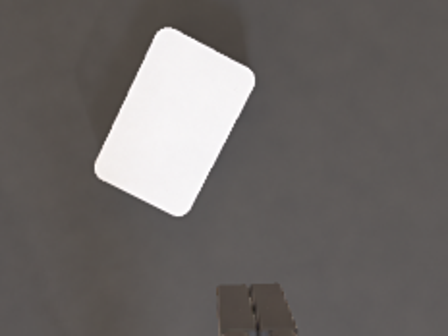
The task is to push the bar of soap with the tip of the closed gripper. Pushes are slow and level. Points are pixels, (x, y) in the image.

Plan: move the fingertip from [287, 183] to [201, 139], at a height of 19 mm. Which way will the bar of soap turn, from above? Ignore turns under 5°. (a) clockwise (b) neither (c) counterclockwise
b
